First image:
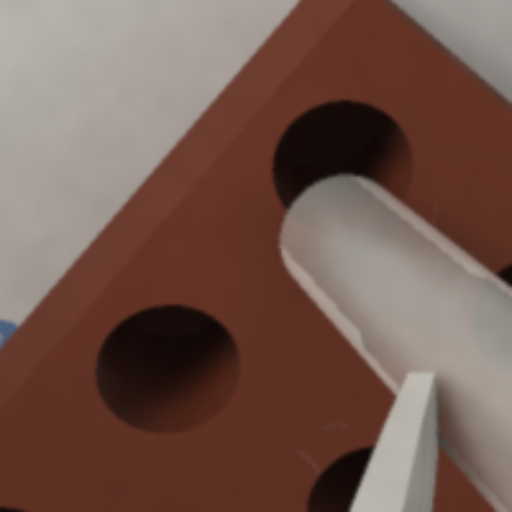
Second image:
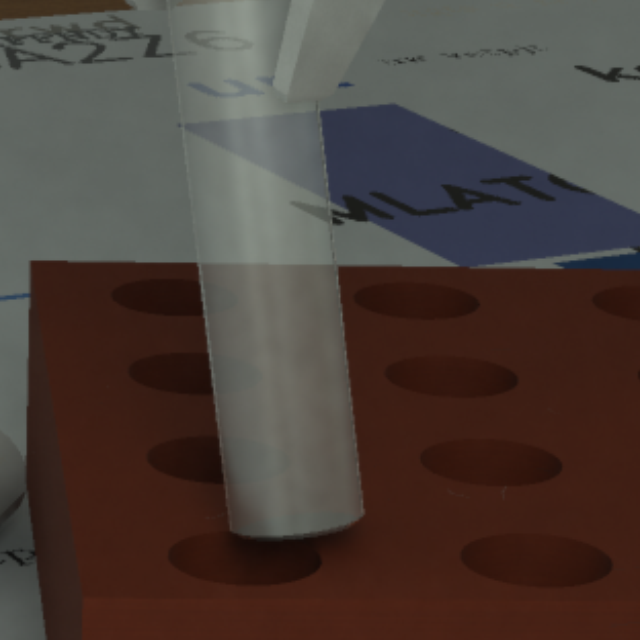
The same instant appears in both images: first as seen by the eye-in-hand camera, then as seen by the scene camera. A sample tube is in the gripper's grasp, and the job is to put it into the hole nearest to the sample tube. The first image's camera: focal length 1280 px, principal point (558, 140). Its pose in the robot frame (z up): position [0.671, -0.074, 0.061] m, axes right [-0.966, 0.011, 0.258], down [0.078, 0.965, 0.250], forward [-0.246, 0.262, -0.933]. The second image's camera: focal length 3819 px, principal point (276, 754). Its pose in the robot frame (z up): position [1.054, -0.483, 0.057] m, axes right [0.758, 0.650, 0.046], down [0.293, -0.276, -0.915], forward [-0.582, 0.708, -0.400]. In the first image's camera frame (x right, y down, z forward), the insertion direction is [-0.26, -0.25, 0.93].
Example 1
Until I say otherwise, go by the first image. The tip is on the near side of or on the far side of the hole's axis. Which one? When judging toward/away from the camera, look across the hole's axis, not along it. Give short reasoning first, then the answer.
The first image: tip at (340, 234), hole at (343, 168)
The second image: tip at (297, 526), hole at (244, 557)
Let g be the gap along the axis, d the offset away from the first image's camera, and s the offset to the right in the first image
s ≈ -4.6 mm
In the first image it looks 11.6 mm out along the axis: 0.29 g + 0.96 d + 0.03 s = 11.6
In the second image it looks 6.0 mm out along the axis: 0.94 g + 0.32 d + 0.15 s = 6.0
Solving: g = 3.3 mm, d = 11.2 mm
Answer: far side
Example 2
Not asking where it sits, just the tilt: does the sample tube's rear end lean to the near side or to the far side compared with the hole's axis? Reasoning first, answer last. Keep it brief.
Tip at (340, 234)
50 mm back along its center line: (439, 327)
If it were straight, that would be at (372, 336)
The difference has a component of 17.9 px to the far side
At about 5.82 px/mm, that's 17.9 / 5.82 = 3.1 mm
Its rear end leans asin(3.1 / 50) = 4° that way, so its tip points to the near side
Answer: far side
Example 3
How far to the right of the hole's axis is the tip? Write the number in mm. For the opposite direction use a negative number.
-4.6
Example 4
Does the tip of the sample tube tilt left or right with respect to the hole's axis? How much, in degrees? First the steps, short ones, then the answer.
Tip at (340, 234)
50 mm back along its center line: (439, 327)
If it were straight, that would be at (372, 336)
The difference has a component of 66.6 px right
At about 6.45 px/mm, that's 66.6 / 6.45 = 10.3 mm
Its rear end leans asin(10.3 / 50) = 12° that way, so its tip points left
Answer: 12 degrees left
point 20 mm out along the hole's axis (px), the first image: (355, 198)
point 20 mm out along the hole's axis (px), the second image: (249, 449)
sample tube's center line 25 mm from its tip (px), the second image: (281, 386)
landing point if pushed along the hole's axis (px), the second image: (296, 544)
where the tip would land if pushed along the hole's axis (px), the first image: (338, 228)
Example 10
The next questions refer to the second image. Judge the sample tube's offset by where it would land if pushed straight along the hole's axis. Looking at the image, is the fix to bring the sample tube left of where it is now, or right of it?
The fix is to bring it left.
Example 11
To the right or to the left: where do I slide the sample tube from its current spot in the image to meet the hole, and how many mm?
To the left, 9.0 mm
